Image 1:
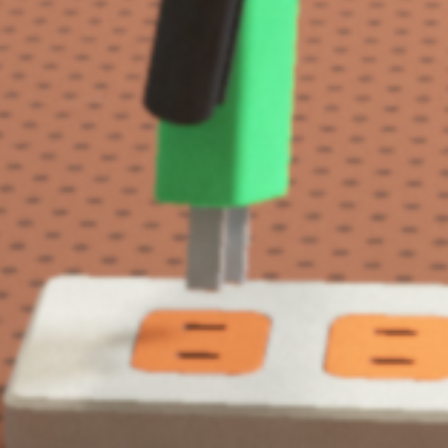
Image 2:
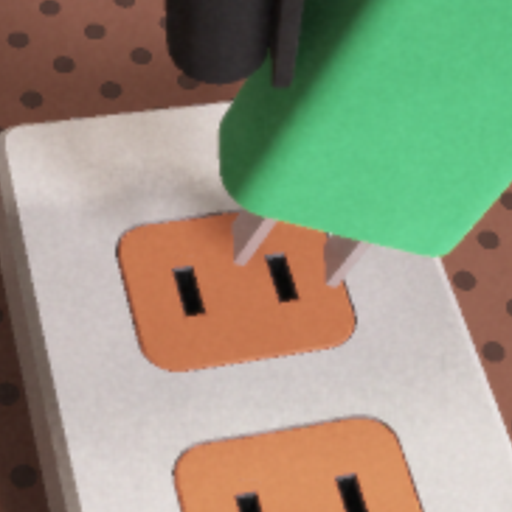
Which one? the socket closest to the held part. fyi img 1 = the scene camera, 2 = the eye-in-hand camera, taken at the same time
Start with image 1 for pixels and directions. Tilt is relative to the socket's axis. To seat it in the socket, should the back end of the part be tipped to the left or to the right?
left

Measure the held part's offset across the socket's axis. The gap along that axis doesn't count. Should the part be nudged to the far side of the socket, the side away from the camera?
No

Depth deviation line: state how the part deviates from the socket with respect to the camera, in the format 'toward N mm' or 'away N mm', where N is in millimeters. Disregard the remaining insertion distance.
away 4.4 mm

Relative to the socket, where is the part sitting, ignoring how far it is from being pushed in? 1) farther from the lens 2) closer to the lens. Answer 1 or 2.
1

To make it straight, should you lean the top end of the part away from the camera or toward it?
toward

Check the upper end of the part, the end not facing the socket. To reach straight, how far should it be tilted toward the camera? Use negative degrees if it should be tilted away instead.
16°

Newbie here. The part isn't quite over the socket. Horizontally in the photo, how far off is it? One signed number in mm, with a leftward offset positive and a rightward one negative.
-2.4 mm

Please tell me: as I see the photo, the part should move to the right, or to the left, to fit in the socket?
To the left

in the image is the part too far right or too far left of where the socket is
too far right
